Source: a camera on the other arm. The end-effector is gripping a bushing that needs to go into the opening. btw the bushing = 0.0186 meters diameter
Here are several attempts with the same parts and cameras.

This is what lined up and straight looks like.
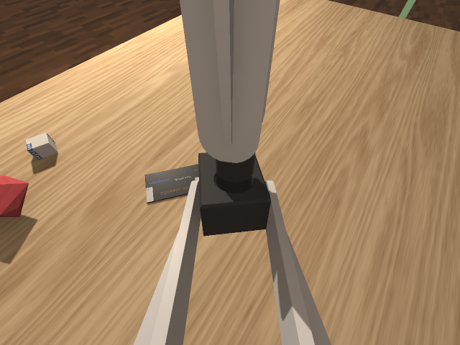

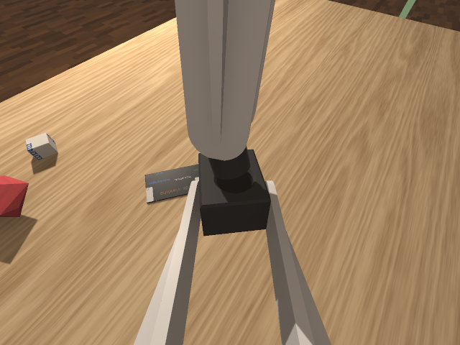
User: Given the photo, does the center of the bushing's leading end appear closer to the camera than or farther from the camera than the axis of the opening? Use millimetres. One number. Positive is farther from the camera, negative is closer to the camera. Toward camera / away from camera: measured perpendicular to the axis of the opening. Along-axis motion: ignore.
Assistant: -0.8

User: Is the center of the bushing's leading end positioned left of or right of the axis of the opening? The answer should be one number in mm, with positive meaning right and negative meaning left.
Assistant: -1.6

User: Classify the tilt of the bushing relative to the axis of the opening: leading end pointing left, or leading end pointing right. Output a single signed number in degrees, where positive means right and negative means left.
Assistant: 14

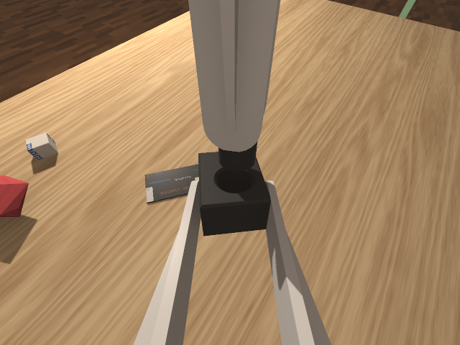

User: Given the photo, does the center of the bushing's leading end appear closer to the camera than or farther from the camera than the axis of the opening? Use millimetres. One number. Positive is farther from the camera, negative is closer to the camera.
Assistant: 6.2

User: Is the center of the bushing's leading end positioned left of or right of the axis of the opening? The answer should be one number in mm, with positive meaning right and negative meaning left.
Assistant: 0.9

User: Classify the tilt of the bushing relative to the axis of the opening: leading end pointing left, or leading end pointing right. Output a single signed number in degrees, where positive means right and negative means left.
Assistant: -1

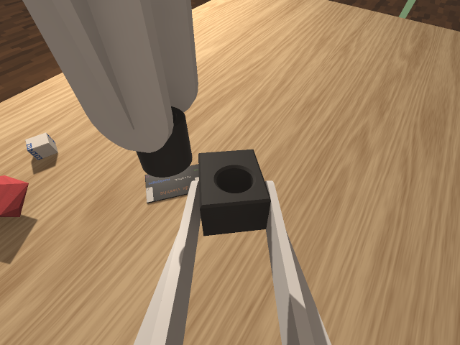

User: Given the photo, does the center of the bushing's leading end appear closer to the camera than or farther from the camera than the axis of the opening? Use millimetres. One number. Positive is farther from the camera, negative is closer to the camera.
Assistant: -12.8

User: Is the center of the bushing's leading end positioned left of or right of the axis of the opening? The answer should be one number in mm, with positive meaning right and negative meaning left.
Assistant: -28.1

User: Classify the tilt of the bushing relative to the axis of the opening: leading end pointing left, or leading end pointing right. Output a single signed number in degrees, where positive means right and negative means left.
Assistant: 1

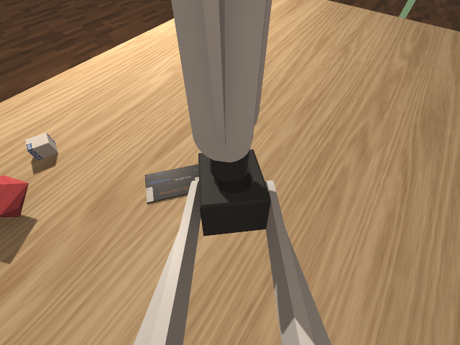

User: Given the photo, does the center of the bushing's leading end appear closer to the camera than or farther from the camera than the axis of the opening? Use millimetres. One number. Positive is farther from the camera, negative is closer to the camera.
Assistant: 0.6

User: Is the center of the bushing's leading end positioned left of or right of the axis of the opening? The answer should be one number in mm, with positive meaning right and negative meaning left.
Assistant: -3.0

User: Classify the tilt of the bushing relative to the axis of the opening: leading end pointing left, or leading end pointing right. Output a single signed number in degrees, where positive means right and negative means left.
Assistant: -2

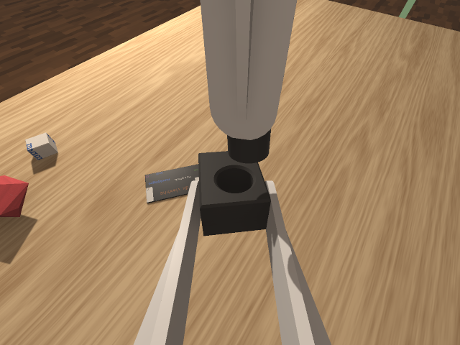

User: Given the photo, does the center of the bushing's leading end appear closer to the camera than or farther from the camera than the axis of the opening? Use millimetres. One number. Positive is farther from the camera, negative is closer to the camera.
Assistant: -0.3

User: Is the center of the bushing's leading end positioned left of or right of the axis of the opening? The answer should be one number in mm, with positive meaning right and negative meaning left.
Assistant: 6.0

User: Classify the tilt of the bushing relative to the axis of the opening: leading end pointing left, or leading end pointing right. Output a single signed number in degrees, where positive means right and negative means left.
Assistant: 2

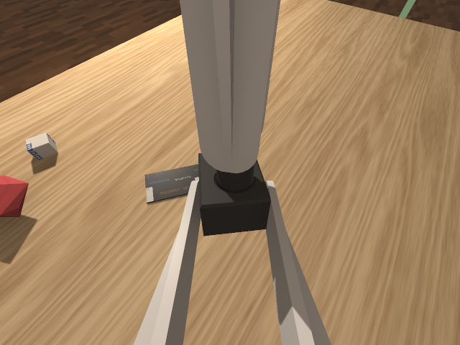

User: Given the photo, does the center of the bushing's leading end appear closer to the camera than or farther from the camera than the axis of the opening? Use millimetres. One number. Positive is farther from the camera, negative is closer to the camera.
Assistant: 0.1

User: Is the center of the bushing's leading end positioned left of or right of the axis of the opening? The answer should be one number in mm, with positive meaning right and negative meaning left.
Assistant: 0.1

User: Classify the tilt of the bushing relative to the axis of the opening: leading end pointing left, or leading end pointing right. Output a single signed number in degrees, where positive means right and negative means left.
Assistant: 0

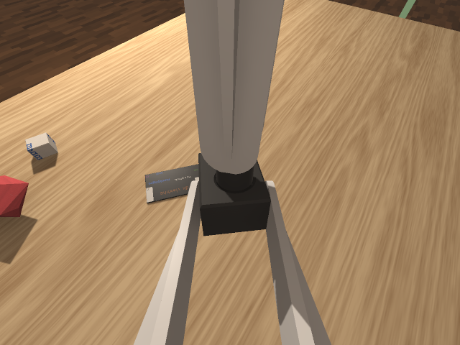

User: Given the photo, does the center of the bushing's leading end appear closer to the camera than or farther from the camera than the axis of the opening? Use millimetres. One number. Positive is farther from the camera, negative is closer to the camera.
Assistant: 0.0

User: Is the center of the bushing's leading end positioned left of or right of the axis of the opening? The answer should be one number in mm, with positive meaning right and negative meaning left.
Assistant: -0.1

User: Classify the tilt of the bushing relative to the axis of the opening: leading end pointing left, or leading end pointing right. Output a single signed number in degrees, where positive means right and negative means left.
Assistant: 0
